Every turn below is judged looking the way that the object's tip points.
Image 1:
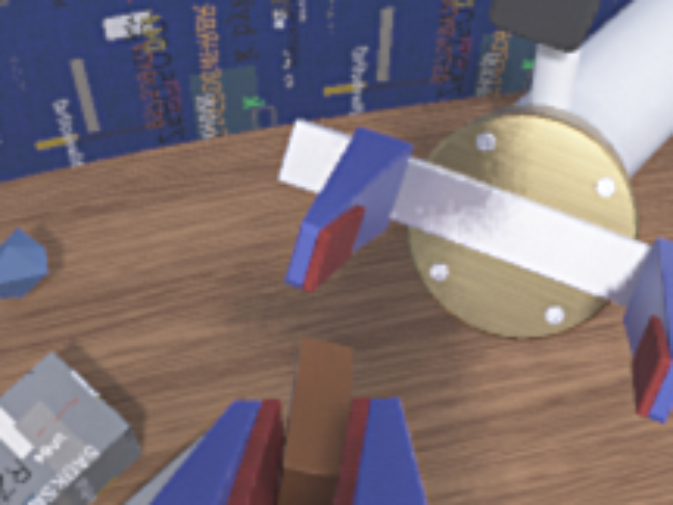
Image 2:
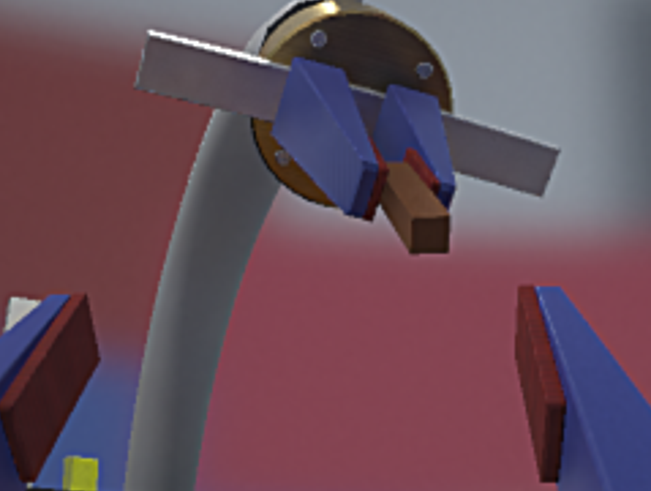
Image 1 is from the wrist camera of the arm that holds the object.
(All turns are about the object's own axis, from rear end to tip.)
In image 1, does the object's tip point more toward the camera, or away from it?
Away

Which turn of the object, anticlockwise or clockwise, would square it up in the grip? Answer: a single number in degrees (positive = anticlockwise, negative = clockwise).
15.6

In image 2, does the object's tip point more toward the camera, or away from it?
Toward
